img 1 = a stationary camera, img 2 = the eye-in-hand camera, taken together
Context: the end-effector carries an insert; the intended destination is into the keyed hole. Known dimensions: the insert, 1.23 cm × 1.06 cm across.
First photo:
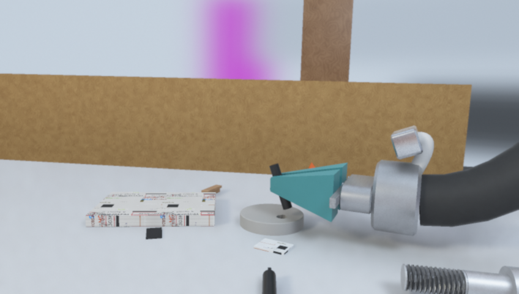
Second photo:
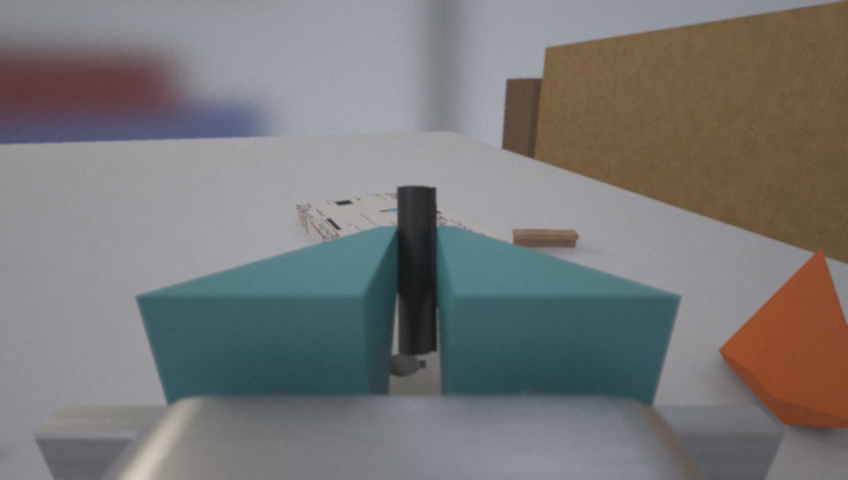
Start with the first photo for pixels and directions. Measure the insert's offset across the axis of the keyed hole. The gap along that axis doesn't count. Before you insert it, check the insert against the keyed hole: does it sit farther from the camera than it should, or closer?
Farther
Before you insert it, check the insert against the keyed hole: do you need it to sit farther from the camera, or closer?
Closer
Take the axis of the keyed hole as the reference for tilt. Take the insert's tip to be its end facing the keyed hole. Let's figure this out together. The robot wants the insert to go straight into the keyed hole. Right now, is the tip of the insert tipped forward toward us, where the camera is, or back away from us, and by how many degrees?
Forward toward us, 6.4 degrees.
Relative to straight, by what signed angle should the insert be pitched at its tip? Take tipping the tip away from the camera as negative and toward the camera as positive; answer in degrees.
-6.4°
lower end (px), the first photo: x=287, y=208
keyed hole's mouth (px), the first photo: x=281, y=216
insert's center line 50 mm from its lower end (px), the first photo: x=273, y=165
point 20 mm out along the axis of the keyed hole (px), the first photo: x=282, y=199
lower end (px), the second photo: x=415, y=350
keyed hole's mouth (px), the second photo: x=402, y=364
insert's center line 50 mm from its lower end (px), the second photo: x=413, y=189
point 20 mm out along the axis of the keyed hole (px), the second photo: x=401, y=312
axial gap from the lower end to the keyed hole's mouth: 9.4 mm
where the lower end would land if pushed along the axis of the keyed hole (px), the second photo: x=415, y=375
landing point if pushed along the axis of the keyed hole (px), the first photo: x=287, y=216
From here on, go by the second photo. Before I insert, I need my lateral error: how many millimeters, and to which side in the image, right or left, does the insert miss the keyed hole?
4.1 mm, right
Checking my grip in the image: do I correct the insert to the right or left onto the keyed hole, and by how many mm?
Left, 4.1 mm
